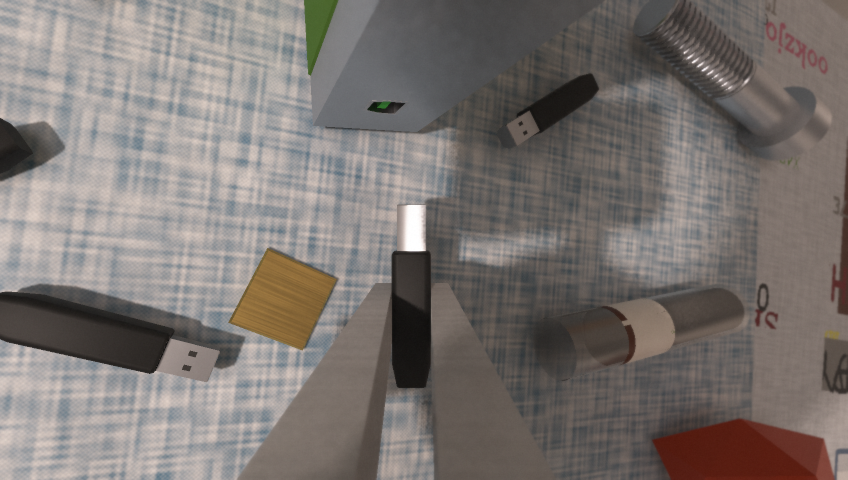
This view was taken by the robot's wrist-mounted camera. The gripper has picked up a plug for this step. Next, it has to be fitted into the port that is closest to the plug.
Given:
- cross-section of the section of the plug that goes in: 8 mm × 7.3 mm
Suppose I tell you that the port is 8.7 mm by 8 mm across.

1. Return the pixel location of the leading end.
(411, 205)

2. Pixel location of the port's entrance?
(385, 107)

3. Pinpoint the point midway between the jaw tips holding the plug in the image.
(412, 300)

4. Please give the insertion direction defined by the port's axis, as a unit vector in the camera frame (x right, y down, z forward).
[-0.06, -1.00, 0.00]

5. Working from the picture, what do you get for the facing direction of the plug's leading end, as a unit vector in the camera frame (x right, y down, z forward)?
[0.00, -1.00, -0.02]

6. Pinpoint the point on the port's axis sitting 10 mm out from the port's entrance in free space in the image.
(387, 146)

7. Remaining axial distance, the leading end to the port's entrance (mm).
25.0 mm

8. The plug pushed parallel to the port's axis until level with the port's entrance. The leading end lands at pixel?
(406, 109)

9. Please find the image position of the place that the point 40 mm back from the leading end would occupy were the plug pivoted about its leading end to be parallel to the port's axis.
(420, 359)

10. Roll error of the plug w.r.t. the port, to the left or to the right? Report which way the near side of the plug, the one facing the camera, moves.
Left

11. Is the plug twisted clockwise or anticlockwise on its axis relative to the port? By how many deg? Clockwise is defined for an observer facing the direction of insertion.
Anticlockwise, 24°

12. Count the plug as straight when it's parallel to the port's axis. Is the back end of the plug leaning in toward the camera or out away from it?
away

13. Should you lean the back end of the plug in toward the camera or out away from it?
toward

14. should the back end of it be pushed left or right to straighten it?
right

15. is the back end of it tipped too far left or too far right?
left

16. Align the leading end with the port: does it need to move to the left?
Yes

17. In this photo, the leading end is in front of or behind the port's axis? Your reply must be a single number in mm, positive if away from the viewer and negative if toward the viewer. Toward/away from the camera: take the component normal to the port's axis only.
2.2

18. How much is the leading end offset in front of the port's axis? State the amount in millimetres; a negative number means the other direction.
-2.2

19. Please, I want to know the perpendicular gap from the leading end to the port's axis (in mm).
5.8 mm
